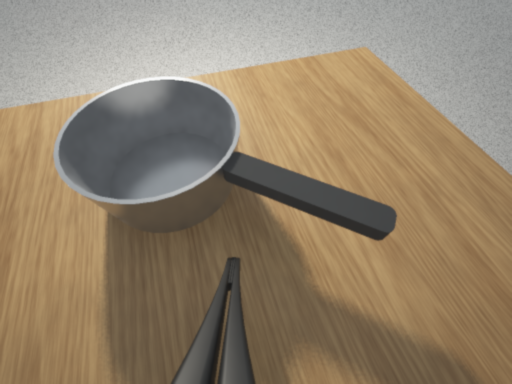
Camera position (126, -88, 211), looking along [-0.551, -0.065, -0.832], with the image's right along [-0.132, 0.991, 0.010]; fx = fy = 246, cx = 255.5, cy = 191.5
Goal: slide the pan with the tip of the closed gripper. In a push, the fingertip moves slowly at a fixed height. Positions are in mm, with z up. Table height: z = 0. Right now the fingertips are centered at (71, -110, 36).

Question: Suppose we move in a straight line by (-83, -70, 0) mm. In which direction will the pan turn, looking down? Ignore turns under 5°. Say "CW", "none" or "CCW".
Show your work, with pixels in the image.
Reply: The push goes from (234, 260) to (175, 162).
In the image, it goes mostly up.
The center of mass is at (172, 162). Projected to the push's height, it's at (169, 155).
The push's line passes through the center of mass.
Pushing up, through the center of mass, slides it with almost no turn.
Answer: none

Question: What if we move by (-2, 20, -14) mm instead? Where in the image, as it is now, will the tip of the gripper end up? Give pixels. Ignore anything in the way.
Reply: (260, 267)
